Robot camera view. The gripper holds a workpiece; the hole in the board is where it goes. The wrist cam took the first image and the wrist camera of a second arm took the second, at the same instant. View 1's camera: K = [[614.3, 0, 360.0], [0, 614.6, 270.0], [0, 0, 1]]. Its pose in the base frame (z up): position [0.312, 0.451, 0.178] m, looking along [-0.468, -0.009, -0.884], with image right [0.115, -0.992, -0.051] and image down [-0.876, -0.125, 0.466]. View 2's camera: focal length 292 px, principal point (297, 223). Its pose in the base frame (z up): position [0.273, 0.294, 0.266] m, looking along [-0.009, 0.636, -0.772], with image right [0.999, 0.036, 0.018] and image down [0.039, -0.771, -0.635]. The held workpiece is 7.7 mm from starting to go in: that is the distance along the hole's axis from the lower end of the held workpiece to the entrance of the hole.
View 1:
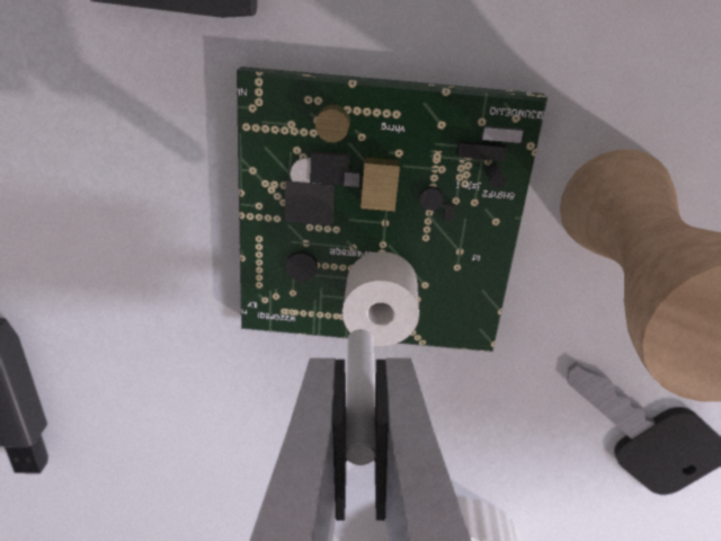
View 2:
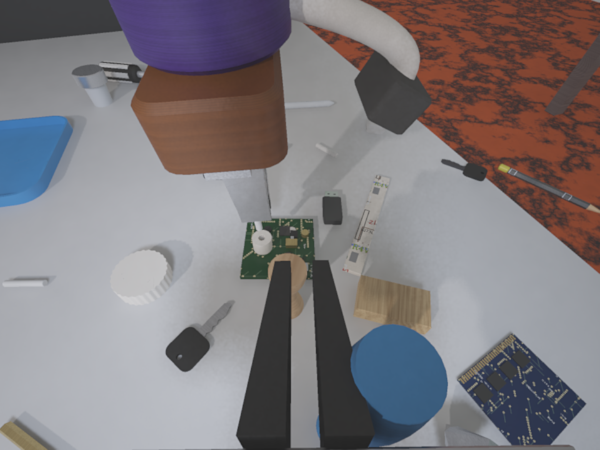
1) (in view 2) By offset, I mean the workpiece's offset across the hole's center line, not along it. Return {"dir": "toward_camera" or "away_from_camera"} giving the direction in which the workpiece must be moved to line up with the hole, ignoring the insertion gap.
{"dir": "toward_camera"}
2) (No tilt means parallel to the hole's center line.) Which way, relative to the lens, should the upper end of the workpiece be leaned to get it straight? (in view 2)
Away from the lens
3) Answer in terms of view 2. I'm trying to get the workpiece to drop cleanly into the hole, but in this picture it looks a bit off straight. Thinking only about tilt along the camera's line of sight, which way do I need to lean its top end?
Away from the camera
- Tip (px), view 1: (360, 338)
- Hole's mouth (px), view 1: (380, 314)
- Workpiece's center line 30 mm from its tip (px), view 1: (360, 445)
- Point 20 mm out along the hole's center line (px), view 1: (378, 368)
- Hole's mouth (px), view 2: (261, 237)
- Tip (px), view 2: (259, 228)
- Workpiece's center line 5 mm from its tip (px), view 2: (258, 225)
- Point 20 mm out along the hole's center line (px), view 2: (259, 223)
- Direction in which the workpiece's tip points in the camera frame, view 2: [0.04, 0.59, 0.81]
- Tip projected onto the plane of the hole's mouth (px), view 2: (260, 233)
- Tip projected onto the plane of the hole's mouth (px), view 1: (362, 319)
